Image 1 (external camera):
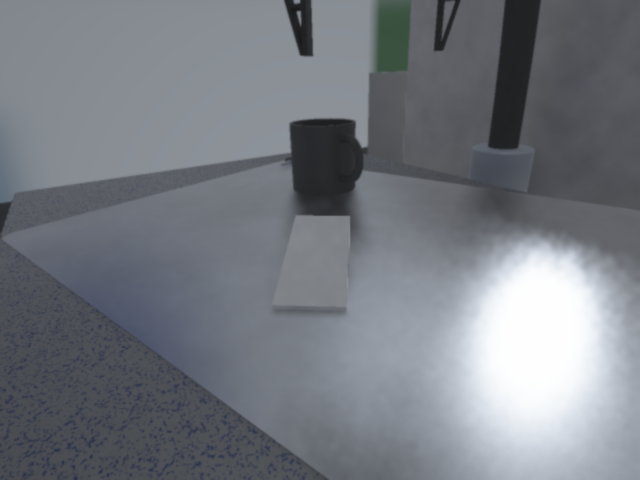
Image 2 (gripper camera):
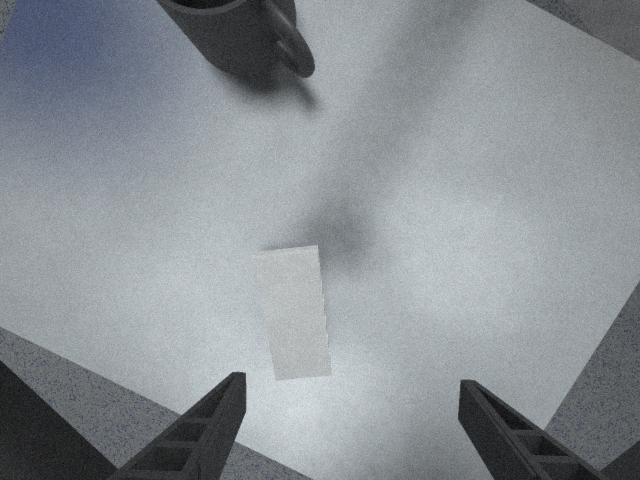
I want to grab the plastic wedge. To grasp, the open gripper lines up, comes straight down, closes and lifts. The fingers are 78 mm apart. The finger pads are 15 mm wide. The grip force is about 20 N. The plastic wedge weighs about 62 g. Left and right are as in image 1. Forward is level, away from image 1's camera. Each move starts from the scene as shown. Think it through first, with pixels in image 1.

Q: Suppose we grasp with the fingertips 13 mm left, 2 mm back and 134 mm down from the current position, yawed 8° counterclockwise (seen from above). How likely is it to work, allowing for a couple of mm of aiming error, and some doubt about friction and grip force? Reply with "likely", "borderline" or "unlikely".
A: Open fingertips: [299, 247] and [401, 248]
Their height above the table: 13 mm
Way in: a finger hits the plastic wedge at [300, 239].
Answer: unlikely

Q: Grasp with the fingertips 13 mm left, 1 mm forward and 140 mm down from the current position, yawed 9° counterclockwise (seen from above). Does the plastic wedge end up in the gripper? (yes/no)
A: Open fingertips: [299, 253] and [399, 253]
Their height above the table: 7 mm
Way in: a finger hits the plastic wedge at [299, 236].
Answer: no

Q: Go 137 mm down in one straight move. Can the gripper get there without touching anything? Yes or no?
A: Path of the gripper's tip: [370, 53] to [366, 249]
Height above the table: 147 mm to 10 mm
After 129 mm, a finger hits the plastic wedge at [312, 232].
Answer: No

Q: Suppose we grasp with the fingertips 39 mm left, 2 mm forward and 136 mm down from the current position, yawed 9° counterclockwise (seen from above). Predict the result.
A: Open fingertips: [267, 248] and [366, 248]
Their height above the table: 11 mm
Way in: clear.
The fingers overlap it by 7 mm from their tips.
Width at the pads: 46 mm
Once gripped, the pads press on it head-on.
Weight: about 62 g
Center of mass: [318, 252], 0 mm horizontally from the middle of where it's gripped
The pads can hold that.
Answer: It's held firmly, and lifts cleanly.

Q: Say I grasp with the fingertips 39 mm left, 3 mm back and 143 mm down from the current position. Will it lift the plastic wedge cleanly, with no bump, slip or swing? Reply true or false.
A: Open fingertips: [269, 255] and [367, 262]
Their height above the table: 5 mm
Way in: clear.
The fingers overlap it by 13 mm from their tips.
Width at the pads: 48 mm
Once gripped, the pads press on it about 5° from head-on.
Weight: about 62 g
Center of mass: [318, 252], 5 mm horizontally from the middle of where it's gripped
The pads can hold that.
Answer: true
